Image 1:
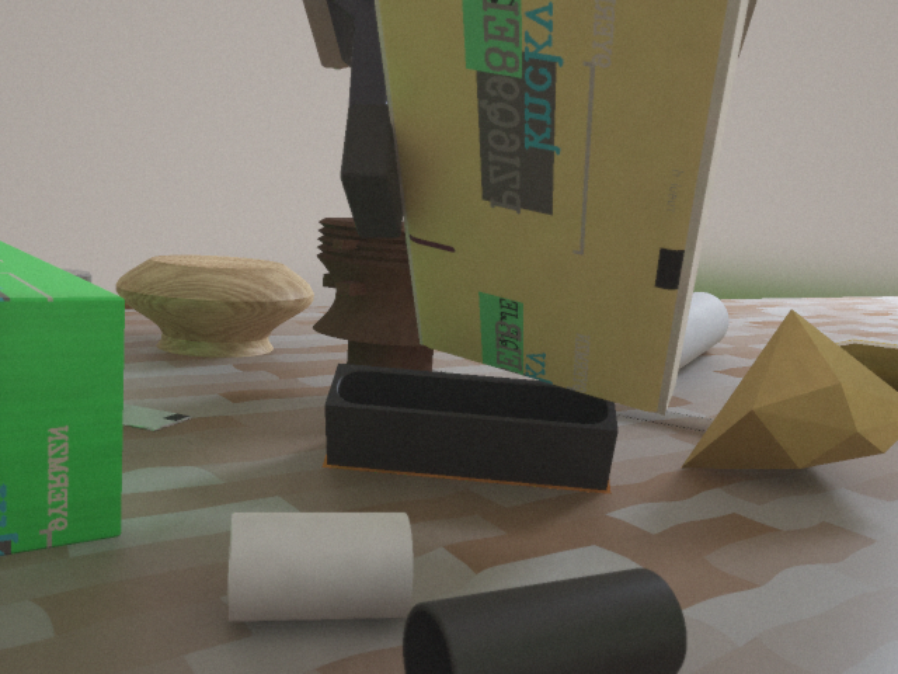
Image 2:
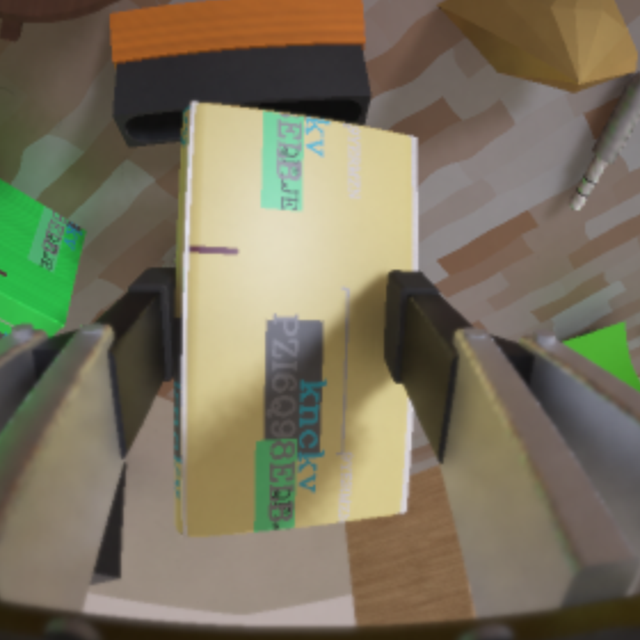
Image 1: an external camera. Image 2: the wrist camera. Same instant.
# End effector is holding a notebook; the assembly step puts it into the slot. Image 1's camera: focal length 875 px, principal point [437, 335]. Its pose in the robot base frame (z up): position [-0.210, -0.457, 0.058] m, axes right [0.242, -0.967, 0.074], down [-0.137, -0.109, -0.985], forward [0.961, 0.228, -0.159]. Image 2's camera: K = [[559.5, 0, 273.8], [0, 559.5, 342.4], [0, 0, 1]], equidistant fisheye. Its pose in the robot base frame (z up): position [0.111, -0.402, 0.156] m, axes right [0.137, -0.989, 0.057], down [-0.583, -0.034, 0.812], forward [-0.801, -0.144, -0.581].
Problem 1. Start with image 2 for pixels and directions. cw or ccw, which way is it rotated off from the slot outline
cw
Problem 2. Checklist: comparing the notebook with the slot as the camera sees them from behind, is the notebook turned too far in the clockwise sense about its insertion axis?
Yes
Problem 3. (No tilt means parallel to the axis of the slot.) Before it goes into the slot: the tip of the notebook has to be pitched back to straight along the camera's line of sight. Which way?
Away from the lens
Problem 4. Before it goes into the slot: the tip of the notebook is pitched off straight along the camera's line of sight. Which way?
Toward the lens
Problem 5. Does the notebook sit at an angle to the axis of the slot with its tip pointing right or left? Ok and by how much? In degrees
6 degrees right
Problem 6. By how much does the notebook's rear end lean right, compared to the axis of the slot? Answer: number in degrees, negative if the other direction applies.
-6
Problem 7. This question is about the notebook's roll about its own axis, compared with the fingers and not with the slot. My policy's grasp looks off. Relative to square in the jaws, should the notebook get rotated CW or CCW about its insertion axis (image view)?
CCW
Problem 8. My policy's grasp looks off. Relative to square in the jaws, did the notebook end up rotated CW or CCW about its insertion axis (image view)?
CW
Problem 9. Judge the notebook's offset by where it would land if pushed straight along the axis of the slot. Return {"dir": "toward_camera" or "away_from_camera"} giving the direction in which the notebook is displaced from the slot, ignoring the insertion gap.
{"dir": "toward_camera"}
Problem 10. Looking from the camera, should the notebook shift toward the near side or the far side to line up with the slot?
Far side
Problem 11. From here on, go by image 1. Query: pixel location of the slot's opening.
[472, 395]
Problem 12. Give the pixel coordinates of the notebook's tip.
[541, 363]
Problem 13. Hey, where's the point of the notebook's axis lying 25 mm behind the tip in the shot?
[542, 298]
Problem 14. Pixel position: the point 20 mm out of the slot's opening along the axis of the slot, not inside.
[477, 334]
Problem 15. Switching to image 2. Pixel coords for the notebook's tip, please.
[304, 123]
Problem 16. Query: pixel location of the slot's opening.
[243, 119]
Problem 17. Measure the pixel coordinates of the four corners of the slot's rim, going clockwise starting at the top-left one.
[121, 118], [363, 99], [357, 126], [132, 144]
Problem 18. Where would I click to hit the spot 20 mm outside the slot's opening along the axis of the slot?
[246, 175]
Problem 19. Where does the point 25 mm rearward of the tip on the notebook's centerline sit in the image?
[303, 205]
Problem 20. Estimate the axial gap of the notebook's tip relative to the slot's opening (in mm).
7.6
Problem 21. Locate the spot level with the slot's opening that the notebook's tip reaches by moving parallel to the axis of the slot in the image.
[302, 102]
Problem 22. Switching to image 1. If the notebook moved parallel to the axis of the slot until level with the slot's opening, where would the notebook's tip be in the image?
[538, 385]
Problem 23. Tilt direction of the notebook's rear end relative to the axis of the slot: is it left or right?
Left
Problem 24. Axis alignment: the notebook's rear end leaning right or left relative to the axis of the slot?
Left
